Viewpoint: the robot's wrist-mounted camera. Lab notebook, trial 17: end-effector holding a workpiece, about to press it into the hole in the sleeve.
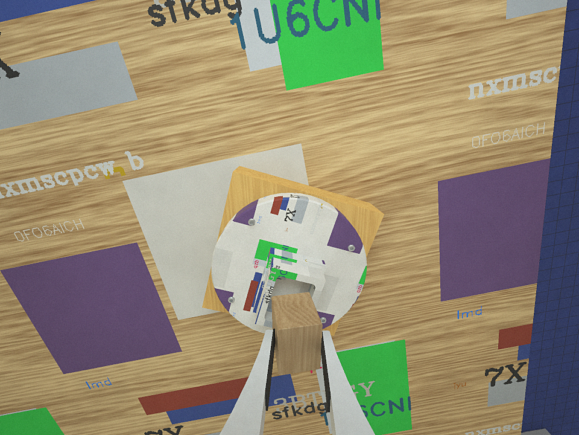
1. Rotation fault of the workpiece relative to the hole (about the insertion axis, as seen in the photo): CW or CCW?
CCW

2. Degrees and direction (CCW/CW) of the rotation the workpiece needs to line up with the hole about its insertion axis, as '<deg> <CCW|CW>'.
17 CW

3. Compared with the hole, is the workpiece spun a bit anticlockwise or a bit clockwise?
anticlockwise

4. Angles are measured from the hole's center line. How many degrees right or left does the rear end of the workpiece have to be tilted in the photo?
8° left.

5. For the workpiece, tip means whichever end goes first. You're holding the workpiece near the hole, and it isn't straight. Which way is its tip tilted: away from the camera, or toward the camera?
toward

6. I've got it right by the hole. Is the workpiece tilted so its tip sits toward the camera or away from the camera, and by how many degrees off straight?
Tip toward the camera, 3°
